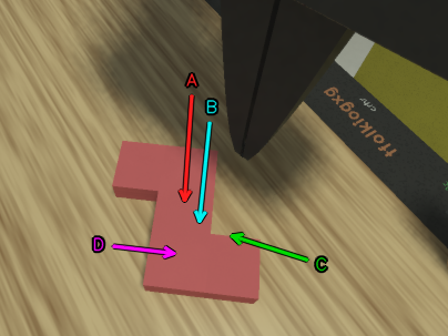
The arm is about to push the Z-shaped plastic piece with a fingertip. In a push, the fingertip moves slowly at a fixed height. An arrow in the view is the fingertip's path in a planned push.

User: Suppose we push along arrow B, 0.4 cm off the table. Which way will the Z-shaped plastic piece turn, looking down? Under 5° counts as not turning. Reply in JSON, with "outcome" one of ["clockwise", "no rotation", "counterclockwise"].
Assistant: {"outcome": "clockwise"}
